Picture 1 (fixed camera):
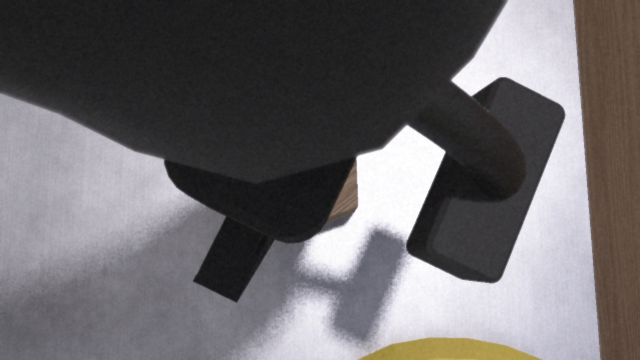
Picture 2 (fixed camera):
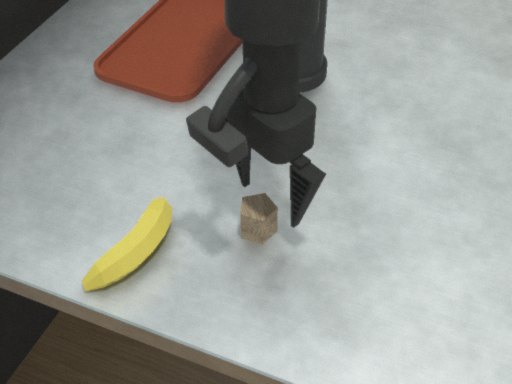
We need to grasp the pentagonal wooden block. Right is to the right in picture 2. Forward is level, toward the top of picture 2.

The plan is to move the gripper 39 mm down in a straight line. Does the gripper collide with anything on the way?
Yes
